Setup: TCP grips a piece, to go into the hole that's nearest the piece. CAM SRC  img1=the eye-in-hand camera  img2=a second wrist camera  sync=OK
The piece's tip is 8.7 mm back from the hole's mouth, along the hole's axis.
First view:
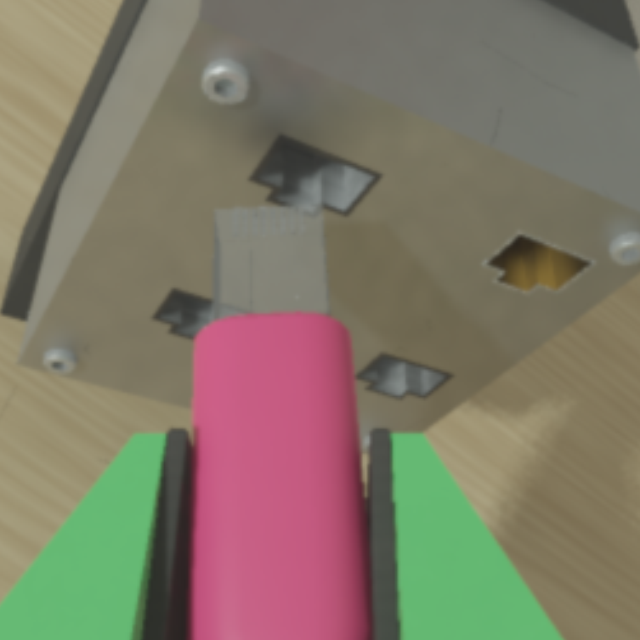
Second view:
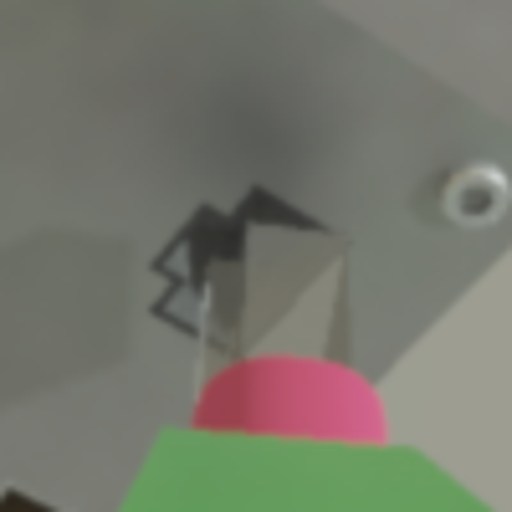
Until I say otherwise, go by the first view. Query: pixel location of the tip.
(270, 224)
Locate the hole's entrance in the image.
(315, 177)
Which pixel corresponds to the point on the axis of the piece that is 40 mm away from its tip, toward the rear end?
(281, 593)
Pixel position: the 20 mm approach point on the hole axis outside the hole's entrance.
(313, 316)
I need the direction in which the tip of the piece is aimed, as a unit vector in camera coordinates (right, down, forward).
[-0.06, -0.83, 0.56]
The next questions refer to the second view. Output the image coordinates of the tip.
(286, 294)
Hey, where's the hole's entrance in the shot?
(247, 277)
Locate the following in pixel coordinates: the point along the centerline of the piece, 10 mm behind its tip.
(284, 392)
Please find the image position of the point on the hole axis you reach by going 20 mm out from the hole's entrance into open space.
(258, 454)
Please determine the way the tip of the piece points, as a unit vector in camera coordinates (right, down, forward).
[0.07, -0.66, 0.75]
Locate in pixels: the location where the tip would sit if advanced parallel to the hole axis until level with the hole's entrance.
(279, 223)
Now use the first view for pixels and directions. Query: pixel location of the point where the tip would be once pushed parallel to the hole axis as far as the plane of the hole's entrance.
(273, 167)
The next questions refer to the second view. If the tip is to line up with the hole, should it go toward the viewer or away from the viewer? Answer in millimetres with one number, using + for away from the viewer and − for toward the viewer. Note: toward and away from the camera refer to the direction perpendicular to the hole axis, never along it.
4.5
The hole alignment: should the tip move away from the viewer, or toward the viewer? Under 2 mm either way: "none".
away
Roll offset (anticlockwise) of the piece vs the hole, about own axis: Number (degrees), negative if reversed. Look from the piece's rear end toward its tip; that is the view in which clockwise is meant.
29
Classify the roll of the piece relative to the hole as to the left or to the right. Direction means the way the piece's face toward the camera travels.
left
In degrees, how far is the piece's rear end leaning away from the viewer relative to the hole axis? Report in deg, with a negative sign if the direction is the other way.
3
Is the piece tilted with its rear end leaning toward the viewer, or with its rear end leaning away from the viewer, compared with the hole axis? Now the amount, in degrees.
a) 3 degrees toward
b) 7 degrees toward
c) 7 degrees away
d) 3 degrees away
d
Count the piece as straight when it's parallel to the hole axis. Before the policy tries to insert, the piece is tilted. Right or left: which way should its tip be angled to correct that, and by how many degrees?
Left, 4 degrees
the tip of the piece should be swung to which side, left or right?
left
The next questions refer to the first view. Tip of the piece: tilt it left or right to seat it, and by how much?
Right by 4°
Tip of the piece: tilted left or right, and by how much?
Left by 4°
